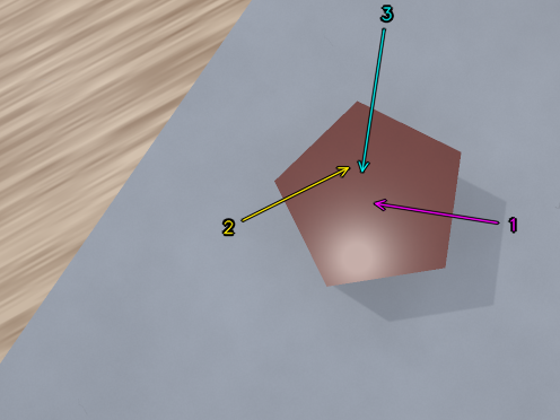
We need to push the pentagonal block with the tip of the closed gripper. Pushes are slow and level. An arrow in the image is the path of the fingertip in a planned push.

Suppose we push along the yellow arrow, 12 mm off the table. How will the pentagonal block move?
It slides, and turns clockwise by about 25° (seen from above).
